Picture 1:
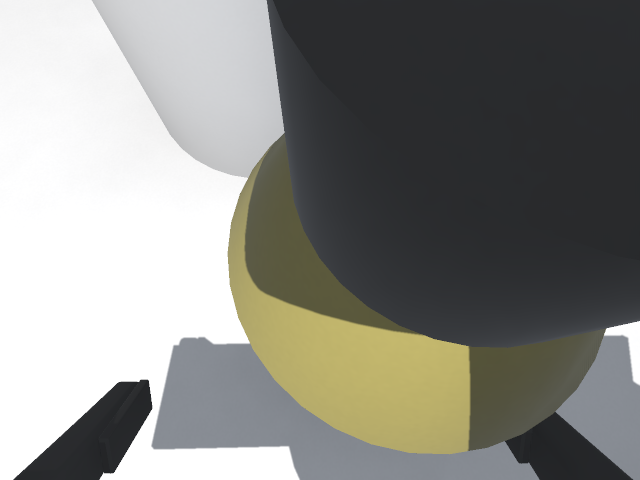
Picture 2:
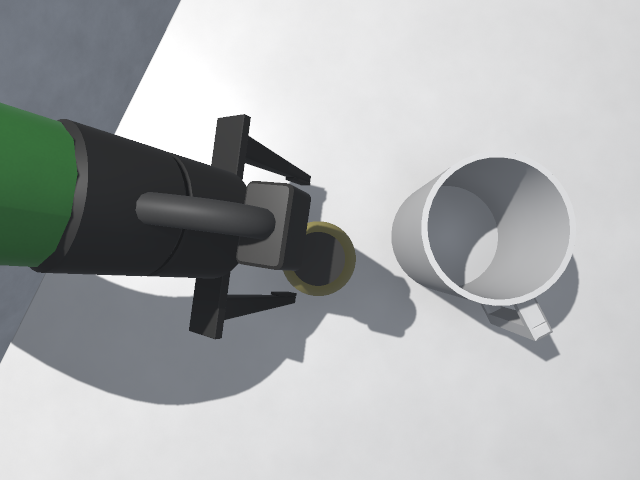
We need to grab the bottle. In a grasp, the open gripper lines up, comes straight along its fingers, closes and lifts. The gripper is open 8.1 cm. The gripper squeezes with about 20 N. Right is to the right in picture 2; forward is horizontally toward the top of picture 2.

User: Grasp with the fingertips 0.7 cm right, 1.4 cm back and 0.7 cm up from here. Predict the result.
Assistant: It's held firmly, and lifts cleanly.
